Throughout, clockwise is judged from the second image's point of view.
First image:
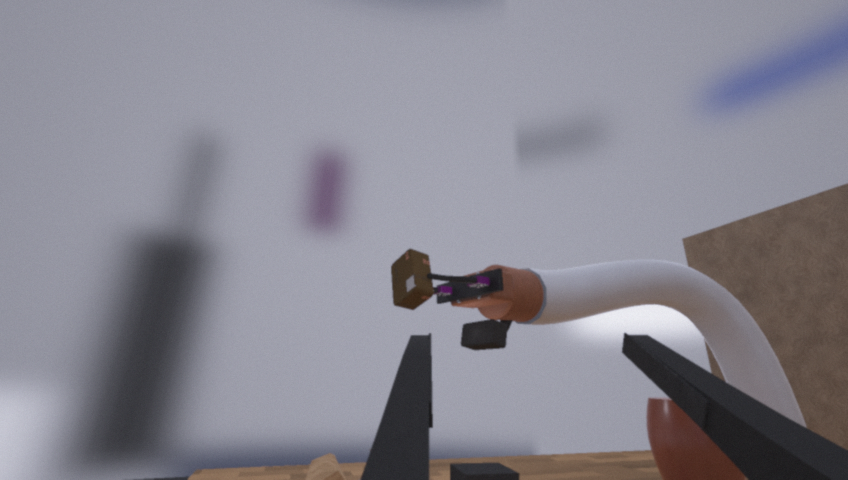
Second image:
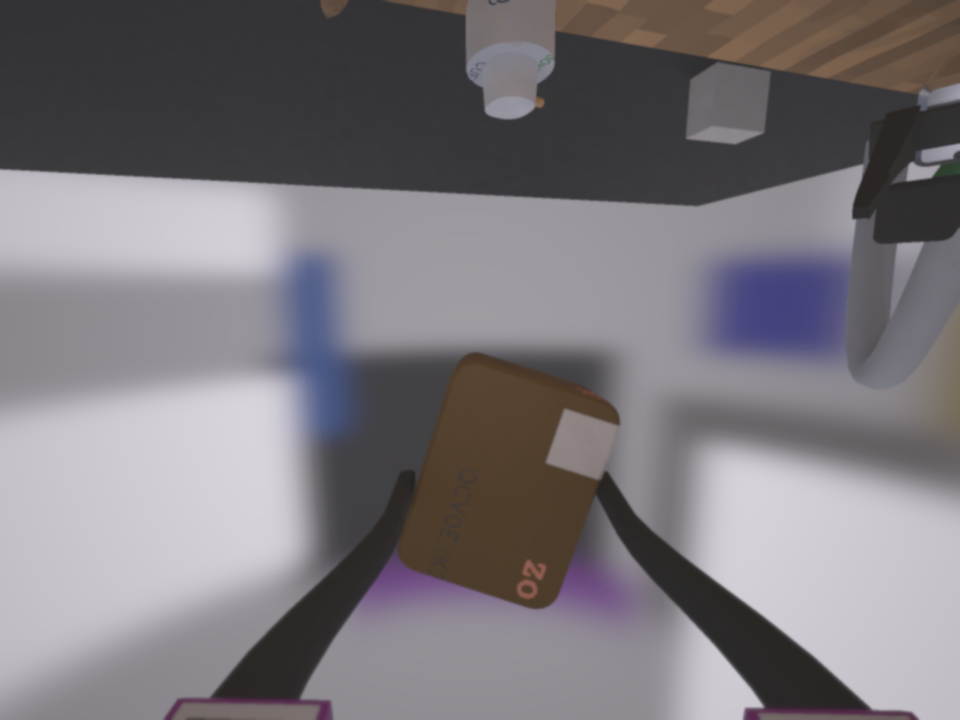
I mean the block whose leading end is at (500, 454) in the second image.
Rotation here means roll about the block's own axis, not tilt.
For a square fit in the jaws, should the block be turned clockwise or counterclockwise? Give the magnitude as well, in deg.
Counterclockwise, 18°

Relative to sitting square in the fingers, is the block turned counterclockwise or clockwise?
Clockwise
